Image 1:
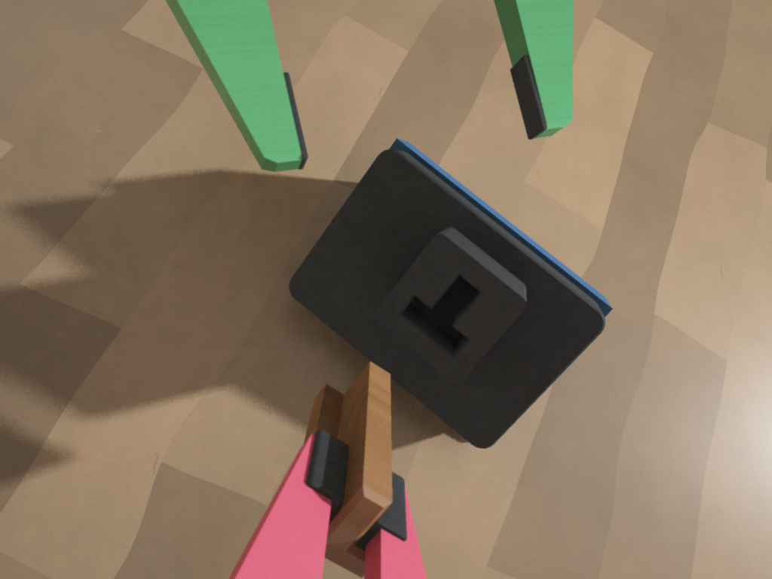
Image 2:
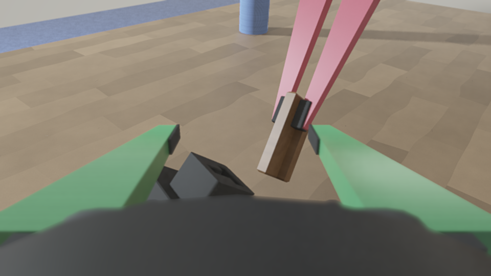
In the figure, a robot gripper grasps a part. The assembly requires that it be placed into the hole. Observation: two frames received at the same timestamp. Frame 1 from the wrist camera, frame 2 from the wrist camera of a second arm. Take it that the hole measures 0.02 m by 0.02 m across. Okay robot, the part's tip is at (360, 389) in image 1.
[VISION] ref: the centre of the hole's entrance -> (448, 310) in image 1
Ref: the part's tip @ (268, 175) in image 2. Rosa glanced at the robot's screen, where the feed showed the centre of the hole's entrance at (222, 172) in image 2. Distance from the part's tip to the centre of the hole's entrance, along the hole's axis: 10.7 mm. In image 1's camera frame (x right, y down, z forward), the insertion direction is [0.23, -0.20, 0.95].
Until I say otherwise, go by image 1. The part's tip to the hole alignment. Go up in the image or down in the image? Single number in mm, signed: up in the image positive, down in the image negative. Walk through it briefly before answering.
Leading end at (360, 389), hole at (448, 310)
Gap along the axis ≈ 10.7 mm
Pushed straight in, it lands at (370, 377)
Its miss has a component of 72.3 px down in the image
Scale that way ≈ 3.22 px/mm
Offset = 72.3 / 3.22 = 22.5 mm
=> 22.5
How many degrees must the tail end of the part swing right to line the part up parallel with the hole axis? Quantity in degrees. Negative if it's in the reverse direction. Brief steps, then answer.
Leading end at (360, 389)
50 mm back along its center line: (350, 514)
If it were straight, that would be at (293, 480)
The difference has a component of 54.0 px right
At about 4.71 px/mm, that's 54.0 / 4.71 = 11.5 mm
Its tail end leans asin(11.5 / 50) = 13° that way, so its leading end points left
=> -13
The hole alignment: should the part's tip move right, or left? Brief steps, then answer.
Leading end at (360, 389), hole at (448, 310)
Gap along the axis ≈ 10.7 mm
Pushed straight in, it lands at (370, 377)
Its miss has a component of 77.0 px left
Scale that way ≈ 3.31 px/mm
Offset = 77.0 / 3.31 = 23.3 mm
=> Right
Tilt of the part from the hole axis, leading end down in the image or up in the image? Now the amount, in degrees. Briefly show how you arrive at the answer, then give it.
Leading end at (360, 389)
50 mm back along its center line: (350, 514)
If it were straight, that would be at (293, 480)
The difference has a component of 31.3 px down in the image
At about 4.45 px/mm, that's 31.3 / 4.45 = 7.0 mm
Its tail end leans asin(7.0 / 50) = 8° that way, so its leading end points up in the image
=> Up, 8°
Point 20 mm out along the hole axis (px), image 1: (438, 328)
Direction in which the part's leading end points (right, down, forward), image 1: [0.00, -0.34, 0.94]
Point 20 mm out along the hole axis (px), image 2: (242, 144)
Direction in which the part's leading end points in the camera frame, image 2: [-0.37, 0.93, -0.07]
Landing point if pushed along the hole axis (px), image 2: (259, 189)
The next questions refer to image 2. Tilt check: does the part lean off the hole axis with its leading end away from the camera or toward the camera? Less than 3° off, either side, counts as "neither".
Toward
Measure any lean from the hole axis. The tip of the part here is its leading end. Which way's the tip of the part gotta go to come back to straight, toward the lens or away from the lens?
Away
